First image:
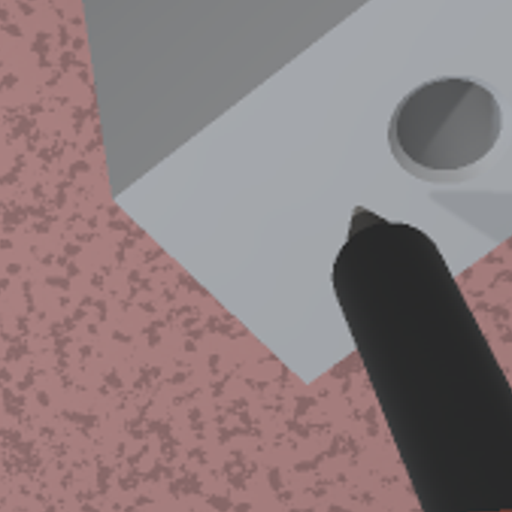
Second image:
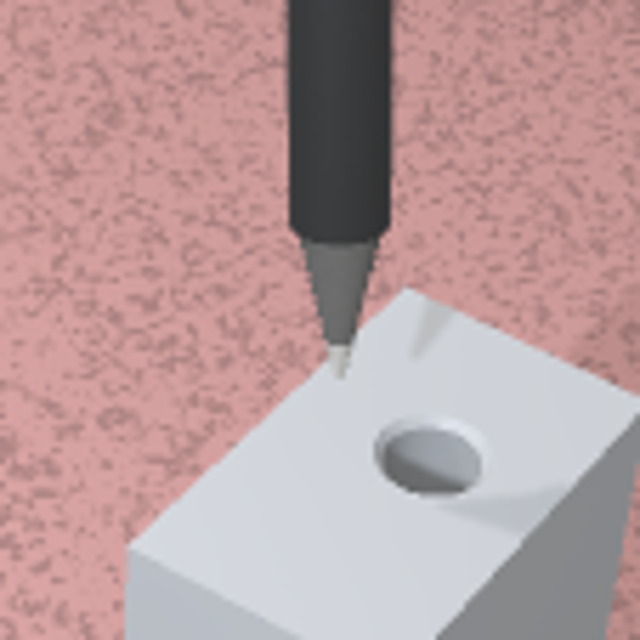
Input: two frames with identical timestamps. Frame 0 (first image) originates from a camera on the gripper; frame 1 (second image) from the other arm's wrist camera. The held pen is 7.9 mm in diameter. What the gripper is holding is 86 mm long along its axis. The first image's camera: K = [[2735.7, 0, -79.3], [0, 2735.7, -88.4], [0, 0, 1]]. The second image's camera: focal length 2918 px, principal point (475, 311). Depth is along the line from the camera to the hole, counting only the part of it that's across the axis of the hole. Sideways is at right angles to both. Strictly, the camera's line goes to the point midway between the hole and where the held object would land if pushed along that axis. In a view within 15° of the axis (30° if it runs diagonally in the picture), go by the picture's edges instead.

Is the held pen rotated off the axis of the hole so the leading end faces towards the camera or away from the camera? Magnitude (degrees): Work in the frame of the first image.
Away, 12 degrees
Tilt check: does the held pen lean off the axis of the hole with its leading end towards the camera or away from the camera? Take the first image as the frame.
Away
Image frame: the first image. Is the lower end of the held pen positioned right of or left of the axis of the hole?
Left
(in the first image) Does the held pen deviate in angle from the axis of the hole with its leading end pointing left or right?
Left
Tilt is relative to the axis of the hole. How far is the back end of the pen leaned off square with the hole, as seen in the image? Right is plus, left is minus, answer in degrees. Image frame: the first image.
3°
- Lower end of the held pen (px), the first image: (358, 211)
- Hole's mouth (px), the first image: (451, 130)
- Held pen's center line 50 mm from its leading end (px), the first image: (495, 506)
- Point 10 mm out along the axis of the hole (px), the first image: (476, 198)
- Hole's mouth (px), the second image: (433, 454)
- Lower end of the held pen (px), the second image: (339, 376)
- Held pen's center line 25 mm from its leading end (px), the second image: (340, 81)
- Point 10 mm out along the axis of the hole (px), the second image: (444, 361)
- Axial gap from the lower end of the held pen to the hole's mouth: 10.4 mm
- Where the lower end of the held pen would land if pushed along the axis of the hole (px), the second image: (330, 474)
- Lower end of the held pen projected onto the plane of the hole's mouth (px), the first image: (337, 139)
